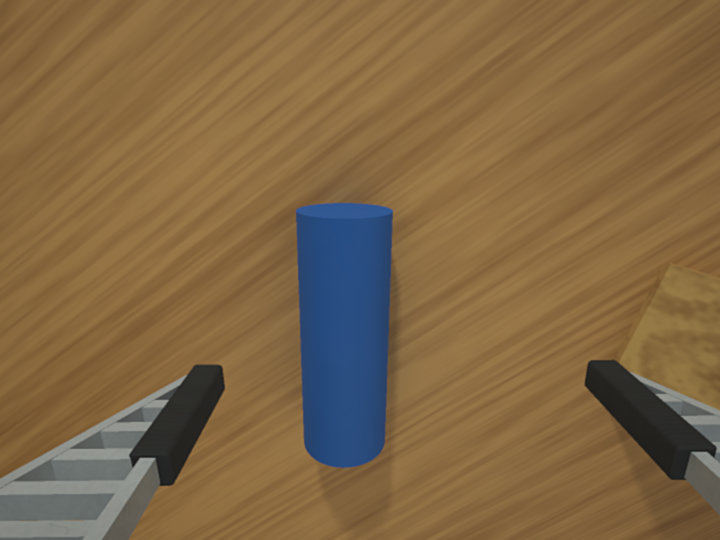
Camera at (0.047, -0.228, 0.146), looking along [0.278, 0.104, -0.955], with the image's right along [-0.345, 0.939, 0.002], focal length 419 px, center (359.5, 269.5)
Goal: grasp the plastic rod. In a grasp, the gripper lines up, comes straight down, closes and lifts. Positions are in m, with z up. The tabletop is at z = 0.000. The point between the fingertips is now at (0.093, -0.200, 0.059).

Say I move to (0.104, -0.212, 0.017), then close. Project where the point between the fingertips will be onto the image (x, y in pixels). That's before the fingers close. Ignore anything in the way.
(345, 324)

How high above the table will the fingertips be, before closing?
0.017 m

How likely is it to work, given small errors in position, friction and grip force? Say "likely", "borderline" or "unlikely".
likely
